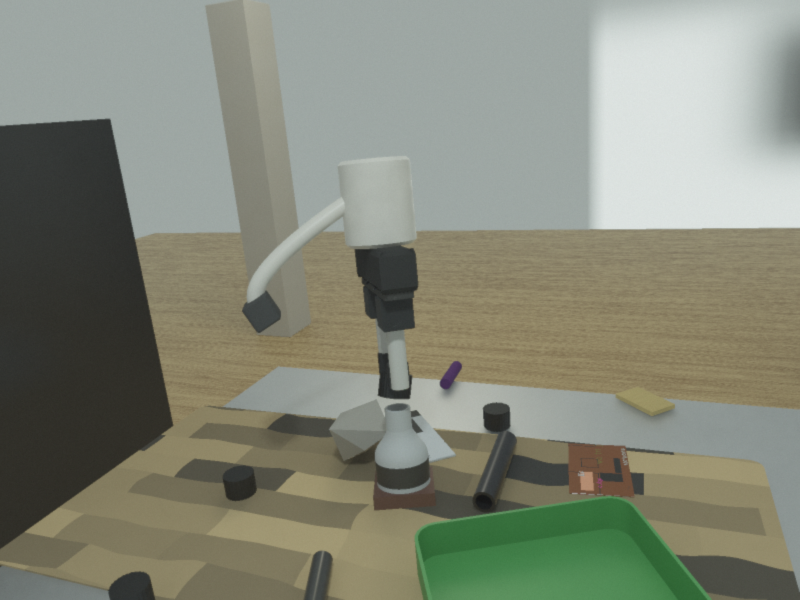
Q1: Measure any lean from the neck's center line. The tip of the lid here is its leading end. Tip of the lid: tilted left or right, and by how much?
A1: Left by 11°
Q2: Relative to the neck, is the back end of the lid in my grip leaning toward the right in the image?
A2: Yes
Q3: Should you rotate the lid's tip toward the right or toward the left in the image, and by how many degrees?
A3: Toward the right, 11°
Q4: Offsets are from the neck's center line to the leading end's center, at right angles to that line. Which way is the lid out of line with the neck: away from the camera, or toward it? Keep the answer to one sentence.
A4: It is out of line toward the camera.
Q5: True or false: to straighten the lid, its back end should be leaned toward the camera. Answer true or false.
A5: true
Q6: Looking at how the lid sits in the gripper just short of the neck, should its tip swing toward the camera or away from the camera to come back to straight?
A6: Its tip should swing 11° away from the camera.
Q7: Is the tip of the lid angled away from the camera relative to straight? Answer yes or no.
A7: no
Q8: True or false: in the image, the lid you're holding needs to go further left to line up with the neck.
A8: False
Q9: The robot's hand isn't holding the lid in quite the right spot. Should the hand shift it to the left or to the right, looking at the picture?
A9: It should shift it to the right.
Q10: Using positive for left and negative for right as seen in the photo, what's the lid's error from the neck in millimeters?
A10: +2 mm
